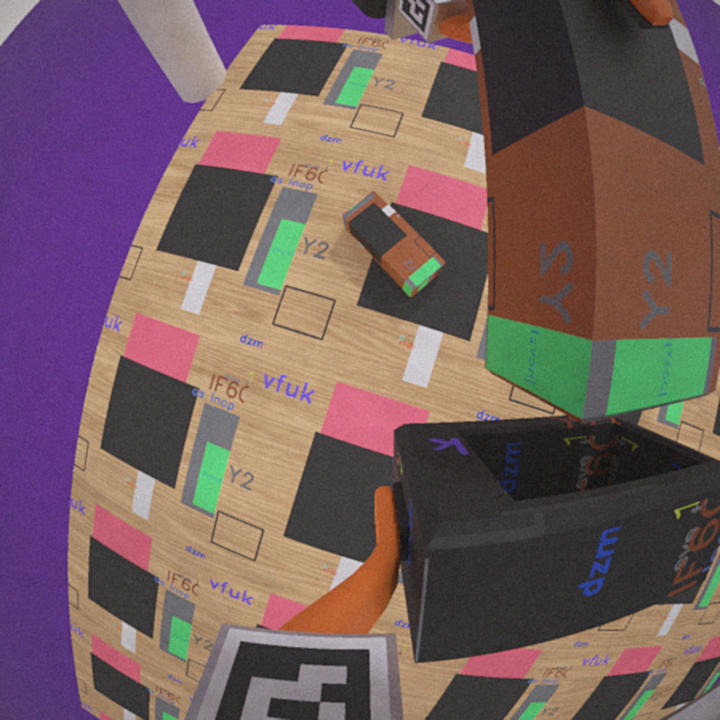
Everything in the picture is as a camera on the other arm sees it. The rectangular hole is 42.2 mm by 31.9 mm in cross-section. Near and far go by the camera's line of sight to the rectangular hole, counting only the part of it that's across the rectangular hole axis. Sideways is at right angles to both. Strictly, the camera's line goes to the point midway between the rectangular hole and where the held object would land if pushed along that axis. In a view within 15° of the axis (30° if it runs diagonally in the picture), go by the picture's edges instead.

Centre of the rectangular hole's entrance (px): [581, 447]
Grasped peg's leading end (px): [606, 385]
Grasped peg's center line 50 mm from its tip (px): [604, 115]
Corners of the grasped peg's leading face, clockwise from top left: [492, 374], [619, 364], [706, 395], [581, 423]
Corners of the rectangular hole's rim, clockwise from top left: [460, 430], [615, 418], [706, 459], [516, 497]
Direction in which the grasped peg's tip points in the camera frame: [0.01, 0.98, 0.22]
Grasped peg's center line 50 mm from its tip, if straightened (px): [589, 125]
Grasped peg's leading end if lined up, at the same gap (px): [588, 383]
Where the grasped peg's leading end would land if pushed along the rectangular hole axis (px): [598, 450]
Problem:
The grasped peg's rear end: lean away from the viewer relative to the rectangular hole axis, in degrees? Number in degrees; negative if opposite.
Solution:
-4.9
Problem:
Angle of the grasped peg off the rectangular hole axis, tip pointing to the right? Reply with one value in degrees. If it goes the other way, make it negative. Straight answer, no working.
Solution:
-3.8
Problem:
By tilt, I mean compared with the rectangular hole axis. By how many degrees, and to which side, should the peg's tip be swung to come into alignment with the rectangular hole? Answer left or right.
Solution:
3.8 degrees, right
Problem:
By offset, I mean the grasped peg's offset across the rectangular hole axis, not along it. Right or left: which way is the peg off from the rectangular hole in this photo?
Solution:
It's off to the right.
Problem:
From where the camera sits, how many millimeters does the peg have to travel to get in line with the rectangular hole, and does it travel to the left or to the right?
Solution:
3.4 mm, to the left
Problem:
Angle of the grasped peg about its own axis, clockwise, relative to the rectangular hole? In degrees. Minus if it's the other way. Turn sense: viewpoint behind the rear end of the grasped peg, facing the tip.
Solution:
-9.0
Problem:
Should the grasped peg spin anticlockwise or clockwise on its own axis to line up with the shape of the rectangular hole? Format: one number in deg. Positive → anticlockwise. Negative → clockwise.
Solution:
-9.0
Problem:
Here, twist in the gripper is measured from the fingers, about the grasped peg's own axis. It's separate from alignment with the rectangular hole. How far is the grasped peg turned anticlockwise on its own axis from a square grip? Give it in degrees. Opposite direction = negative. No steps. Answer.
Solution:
9.0
